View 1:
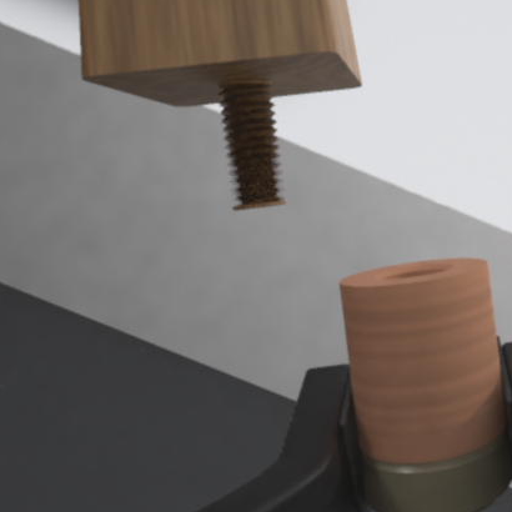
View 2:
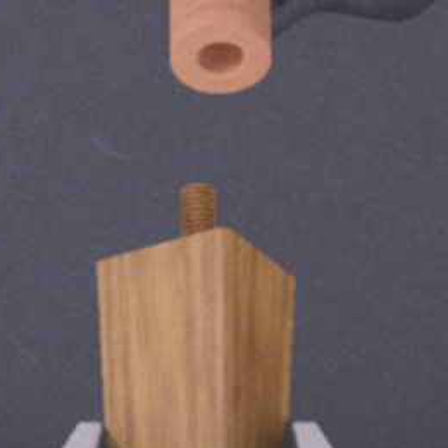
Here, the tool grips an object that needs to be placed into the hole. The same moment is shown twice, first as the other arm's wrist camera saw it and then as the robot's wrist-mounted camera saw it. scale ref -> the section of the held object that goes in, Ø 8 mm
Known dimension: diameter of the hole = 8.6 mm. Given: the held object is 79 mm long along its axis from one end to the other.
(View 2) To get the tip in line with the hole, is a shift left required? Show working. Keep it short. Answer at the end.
Tip at [198, 192], hole at [220, 61]
Gap along the axis ≈ 9.8 mm
Pushed straight in, it lands at [198, 151]
Its miss has a component of 21.9 px left
Scale that way ≈ 4.99 px/mm
Offset = 21.9 / 4.99 = 4.4 mm
So: No

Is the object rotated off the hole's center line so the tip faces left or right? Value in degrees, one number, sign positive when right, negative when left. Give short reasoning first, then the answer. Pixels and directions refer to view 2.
Tip at [198, 192]
50 mm back along its center line: [198, 417]
If it were straight, that would be at [198, 417]
The difference has a component of 0.0 px left
At about 4.88 px/mm, that's 0.0 / 4.88 = 0.0 mm
Its back end leans asin(0.0 / 50) = 0° that way
So: 0

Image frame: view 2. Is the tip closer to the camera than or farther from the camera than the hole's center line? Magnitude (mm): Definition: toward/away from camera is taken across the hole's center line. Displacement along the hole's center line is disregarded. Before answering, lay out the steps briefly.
View 2: tip at [198, 192], hole at [220, 61]
View 1: tip at [260, 207], hole at [414, 271]
Let g be the gap along the axis, d the offset away from view 2's camera, and s the offset to the right in view 2
s ≈ -4.4 mm
In view 2 it looks 25.4 mm out along the axis: 0.79 g + 0.61 d + 0.01 s = 25.4
In view 1 it looks -21.5 mm across the axis (right is positive): -0.83 d - 0.56 s = -21.5
Solving: g = 9.9 mm, d = 28.9 mm
So: Farther, 28.9 mm

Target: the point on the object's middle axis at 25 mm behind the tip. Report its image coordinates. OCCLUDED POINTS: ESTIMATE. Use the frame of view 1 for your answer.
[239, 40]

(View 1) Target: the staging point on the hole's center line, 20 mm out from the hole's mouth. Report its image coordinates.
[394, 108]

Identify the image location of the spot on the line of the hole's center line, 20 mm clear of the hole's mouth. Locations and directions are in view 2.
[221, 162]

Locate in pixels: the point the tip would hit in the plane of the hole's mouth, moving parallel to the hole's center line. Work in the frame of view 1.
[268, 272]
